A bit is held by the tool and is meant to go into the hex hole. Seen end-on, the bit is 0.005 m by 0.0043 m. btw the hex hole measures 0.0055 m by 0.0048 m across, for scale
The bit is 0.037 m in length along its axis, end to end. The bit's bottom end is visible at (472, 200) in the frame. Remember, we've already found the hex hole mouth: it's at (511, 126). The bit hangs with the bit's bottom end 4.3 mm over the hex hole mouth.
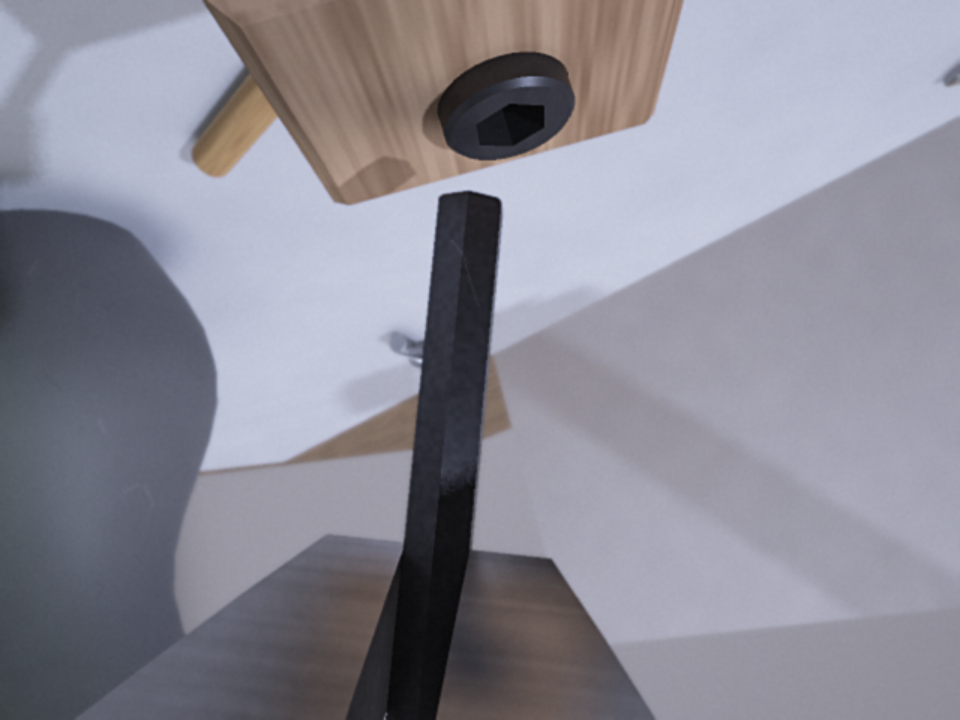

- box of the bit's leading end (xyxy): [439, 188, 503, 210]
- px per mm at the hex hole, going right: 14.6
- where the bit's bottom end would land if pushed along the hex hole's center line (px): (457, 146)
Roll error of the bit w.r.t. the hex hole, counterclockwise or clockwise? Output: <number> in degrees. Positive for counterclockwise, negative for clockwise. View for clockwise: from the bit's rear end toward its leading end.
0
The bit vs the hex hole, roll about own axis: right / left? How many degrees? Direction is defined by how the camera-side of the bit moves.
0°
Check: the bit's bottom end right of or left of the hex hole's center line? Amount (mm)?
4 mm left
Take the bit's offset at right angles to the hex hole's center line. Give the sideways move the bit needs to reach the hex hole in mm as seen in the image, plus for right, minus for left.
+4 mm
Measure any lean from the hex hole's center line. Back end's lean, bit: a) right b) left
b
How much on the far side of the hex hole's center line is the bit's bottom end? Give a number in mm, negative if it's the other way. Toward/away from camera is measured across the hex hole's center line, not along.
0
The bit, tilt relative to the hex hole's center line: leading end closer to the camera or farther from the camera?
closer
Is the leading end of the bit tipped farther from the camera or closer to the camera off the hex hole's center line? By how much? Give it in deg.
6° closer
